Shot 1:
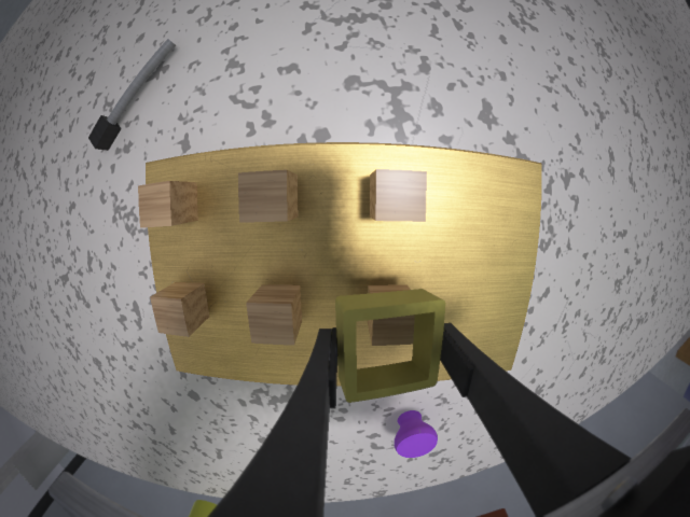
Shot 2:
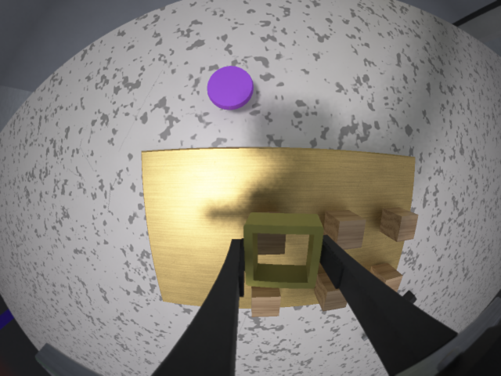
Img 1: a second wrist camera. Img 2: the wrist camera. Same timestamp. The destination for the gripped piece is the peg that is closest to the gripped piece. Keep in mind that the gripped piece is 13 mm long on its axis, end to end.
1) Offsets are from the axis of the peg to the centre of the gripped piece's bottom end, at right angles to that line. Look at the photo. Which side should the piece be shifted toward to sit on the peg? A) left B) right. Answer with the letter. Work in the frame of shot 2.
A
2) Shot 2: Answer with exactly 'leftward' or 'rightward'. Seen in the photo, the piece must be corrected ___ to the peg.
leftward
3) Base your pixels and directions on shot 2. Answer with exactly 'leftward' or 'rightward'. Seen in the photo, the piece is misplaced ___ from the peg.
rightward
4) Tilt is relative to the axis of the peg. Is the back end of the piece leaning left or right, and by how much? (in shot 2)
Left, 11.2°
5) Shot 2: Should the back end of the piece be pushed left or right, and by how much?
Right, 11.2°
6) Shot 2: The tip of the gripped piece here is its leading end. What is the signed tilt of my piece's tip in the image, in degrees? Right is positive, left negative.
11.2°
